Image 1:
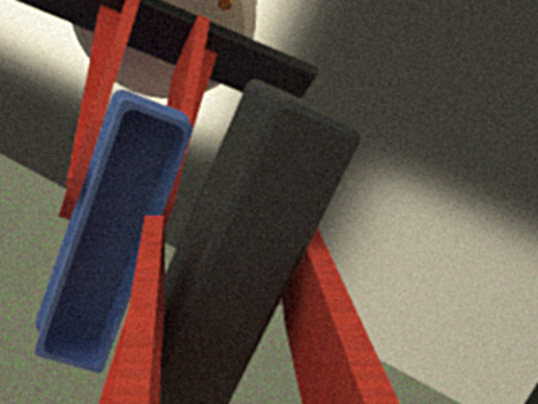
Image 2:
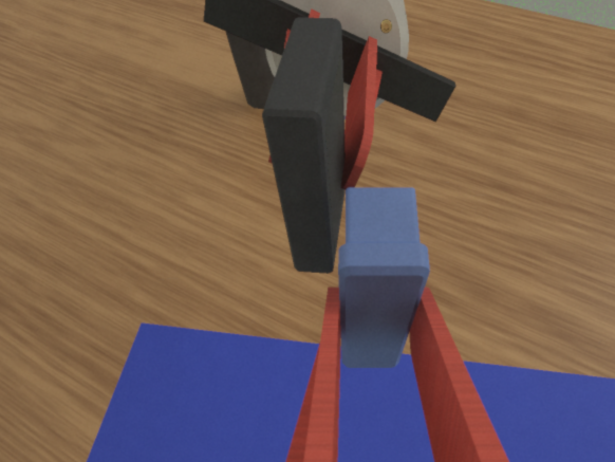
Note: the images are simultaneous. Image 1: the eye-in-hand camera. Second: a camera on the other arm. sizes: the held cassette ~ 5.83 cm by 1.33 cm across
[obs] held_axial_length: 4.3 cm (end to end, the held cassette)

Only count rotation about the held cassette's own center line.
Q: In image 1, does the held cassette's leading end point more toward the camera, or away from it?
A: Away
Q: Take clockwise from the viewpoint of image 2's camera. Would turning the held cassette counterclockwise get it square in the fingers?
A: No
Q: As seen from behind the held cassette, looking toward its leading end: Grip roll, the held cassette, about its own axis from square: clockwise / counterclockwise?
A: Clockwise
